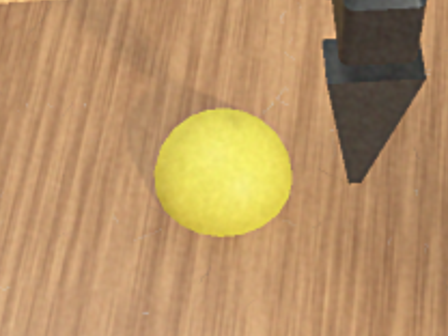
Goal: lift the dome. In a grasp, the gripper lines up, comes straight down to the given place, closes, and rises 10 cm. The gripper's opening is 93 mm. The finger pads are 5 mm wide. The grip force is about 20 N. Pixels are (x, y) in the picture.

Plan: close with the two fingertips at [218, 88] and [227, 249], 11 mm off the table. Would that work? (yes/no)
yes
